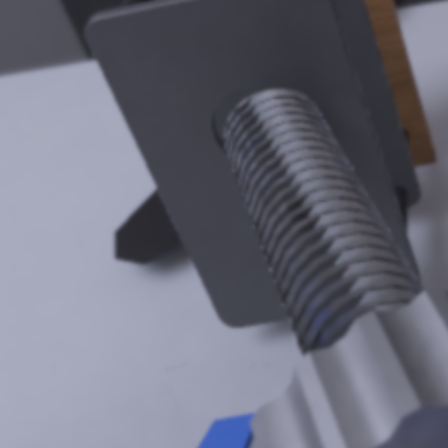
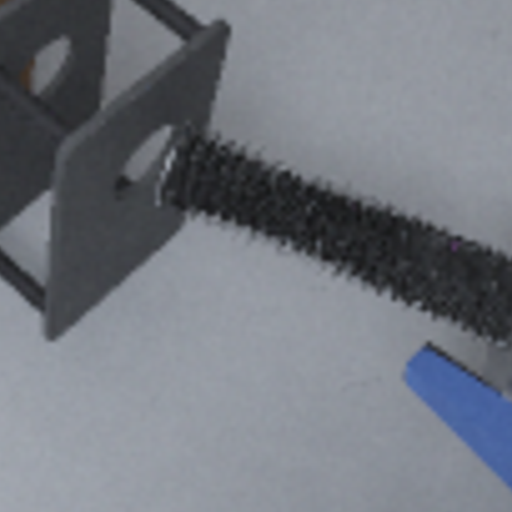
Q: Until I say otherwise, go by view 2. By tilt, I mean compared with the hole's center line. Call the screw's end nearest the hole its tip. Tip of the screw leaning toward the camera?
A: Yes

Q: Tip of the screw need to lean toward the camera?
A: No

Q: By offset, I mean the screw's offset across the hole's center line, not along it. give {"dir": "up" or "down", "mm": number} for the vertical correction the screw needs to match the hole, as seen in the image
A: {"dir": "down", "mm": 3.3}

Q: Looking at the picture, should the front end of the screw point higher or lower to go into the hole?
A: higher

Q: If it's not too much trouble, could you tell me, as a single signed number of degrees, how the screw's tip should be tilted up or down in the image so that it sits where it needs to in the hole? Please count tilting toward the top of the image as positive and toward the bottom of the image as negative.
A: +19°

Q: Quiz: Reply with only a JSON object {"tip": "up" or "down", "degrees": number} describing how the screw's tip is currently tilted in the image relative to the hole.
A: {"tip": "down", "degrees": 19}
